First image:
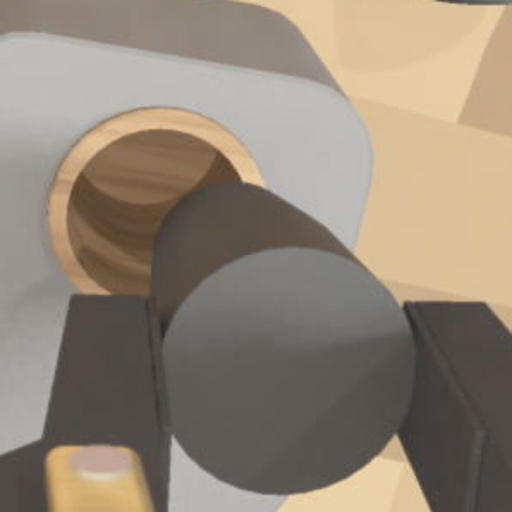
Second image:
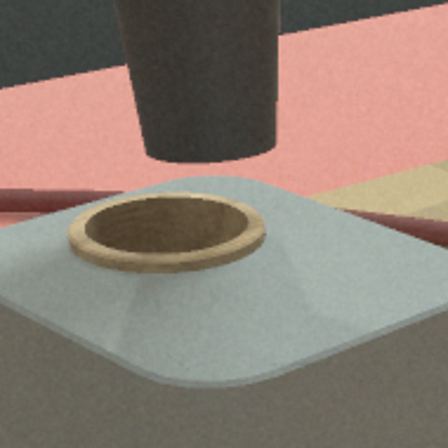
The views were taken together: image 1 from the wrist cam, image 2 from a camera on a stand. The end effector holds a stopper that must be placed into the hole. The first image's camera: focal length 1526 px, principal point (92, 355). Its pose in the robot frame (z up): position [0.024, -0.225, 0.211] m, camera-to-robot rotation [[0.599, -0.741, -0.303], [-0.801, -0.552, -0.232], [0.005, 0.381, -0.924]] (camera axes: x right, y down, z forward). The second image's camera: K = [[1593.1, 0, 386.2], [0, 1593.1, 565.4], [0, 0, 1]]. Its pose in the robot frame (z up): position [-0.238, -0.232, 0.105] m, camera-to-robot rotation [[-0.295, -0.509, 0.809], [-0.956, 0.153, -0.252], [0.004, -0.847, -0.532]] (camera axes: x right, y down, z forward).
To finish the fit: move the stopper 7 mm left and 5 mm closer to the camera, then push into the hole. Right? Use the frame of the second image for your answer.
No. Swing the stopper's rear end 2 degrees right and 4 degrees closer to the camera, pivoting on its tip. Then make that move, and guide it straight in.
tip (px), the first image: (229, 256)
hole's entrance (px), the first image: (158, 219)
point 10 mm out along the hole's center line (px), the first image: (161, 243)
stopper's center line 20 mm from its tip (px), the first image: (250, 300)
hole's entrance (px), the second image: (166, 224)
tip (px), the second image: (211, 147)
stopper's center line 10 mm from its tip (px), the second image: (204, 76)
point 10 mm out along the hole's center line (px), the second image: (161, 156)
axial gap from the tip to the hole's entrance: 9 mm
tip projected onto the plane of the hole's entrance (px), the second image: (214, 210)
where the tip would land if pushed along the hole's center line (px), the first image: (222, 233)

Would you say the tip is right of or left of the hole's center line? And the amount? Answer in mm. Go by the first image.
8 mm right

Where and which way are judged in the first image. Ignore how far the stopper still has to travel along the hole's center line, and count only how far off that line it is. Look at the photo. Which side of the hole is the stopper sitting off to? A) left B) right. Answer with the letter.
B

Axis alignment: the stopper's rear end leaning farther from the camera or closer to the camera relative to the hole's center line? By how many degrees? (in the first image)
4 degrees closer

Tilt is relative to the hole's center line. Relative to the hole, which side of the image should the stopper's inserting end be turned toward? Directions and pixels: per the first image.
Right

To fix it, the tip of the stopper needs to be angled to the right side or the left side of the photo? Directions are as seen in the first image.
It needs to be angled to the right side.
